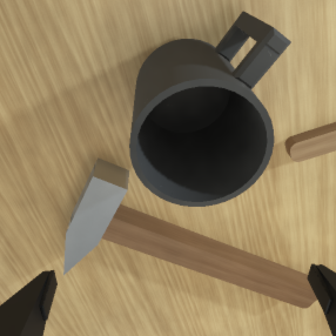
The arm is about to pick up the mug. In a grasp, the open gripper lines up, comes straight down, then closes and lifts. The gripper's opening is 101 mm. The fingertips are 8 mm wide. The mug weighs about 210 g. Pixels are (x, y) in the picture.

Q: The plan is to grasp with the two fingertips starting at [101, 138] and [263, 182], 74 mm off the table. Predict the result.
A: It's held firmly, and lifts cleanly.
